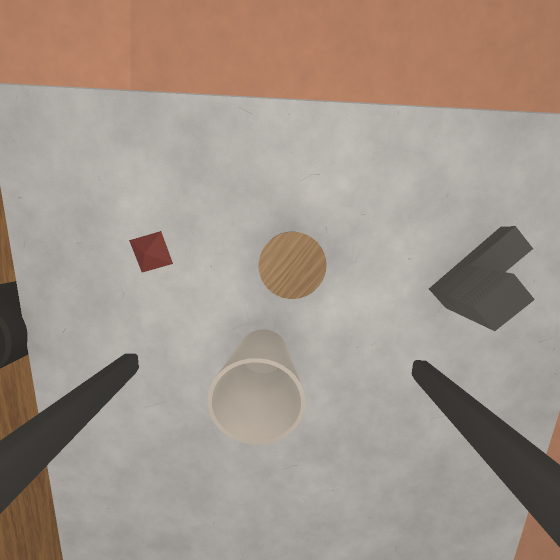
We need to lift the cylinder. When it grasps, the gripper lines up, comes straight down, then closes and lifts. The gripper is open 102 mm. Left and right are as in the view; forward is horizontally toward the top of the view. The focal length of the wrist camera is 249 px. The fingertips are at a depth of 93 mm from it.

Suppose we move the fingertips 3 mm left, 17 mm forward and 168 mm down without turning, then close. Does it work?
Yes
